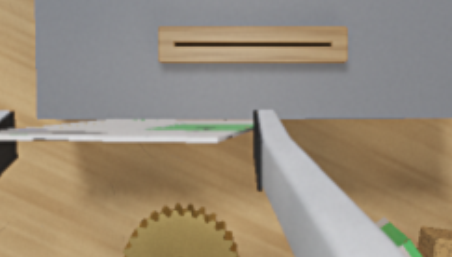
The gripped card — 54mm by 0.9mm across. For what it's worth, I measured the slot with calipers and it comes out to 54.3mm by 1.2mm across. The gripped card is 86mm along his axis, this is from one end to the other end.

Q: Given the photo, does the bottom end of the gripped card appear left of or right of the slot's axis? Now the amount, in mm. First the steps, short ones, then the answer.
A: Bottom at (190, 121), slot at (253, 44)
Gap along the axis ≈ 20.9 mm
Pushed straight in, it lands at (193, 117)
Its miss has a component of 59.5 px left
Scale that way ≈ 2.89 px/mm
Offset = 59.5 / 2.89 = 20.6 mm
Answer: Left, 20.6 mm
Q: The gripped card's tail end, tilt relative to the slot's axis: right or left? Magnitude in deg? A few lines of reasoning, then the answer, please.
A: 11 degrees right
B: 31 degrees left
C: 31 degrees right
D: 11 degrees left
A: Bottom at (190, 121)
50 mm back along its center line: (141, 129)
If it were straight, that would be at (180, 132)
The difference has a component of 39.7 px left
At about 4.05 px/mm, that's 39.7 / 4.05 = 9.8 mm
Its tail end leans asin(9.8 / 50) = 11° that way, so its bottom points right
Answer: D
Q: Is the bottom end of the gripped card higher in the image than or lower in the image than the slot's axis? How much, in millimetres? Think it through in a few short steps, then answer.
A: Bottom at (190, 121), slot at (253, 44)
Gap along the axis ≈ 20.9 mm
Pushed straight in, it lands at (193, 117)
Its miss has a component of 73.4 px down in the image
Scale that way ≈ 2.9 px/mm
Offset = 73.4 / 2.9 = 25.3 mm
Answer: Lower, 25.3 mm
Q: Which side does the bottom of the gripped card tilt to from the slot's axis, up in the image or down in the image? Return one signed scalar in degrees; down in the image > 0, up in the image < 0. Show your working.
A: Bottom at (190, 121)
50 mm back along its center line: (141, 129)
If it were straight, that would be at (180, 132)
The difference has a component of 2.7 px up in the image
At about 4.04 px/mm, that's 2.7 / 4.04 = 0.7 mm
Its tail end leans asin(0.7 / 50) = 1° that way, so its bottom points down in the image
Answer: +1
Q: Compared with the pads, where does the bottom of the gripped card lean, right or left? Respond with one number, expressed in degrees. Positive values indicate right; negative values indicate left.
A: +11
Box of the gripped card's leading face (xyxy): [113, 119, 270, 123]
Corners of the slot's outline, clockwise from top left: (177, 42), (328, 42), (328, 46), (177, 46)
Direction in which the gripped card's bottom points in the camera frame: [0.17, -0.04, 0.98]
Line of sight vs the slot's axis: 4 degrees
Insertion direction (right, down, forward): [-0.03, -0.06, 1.00]
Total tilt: 11 degrees
